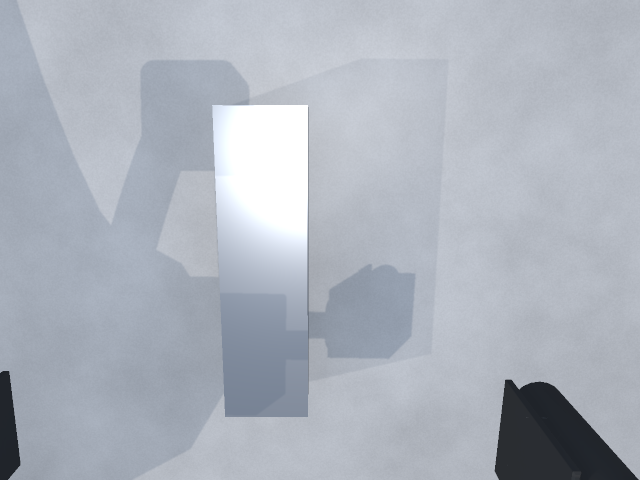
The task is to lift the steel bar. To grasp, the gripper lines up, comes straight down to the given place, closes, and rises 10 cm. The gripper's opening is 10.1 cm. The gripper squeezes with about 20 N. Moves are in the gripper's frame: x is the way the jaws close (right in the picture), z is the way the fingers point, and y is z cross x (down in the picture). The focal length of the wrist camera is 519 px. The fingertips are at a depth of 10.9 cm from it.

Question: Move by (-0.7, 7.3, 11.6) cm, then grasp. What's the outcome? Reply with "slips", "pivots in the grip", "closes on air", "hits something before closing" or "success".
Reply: closes on air
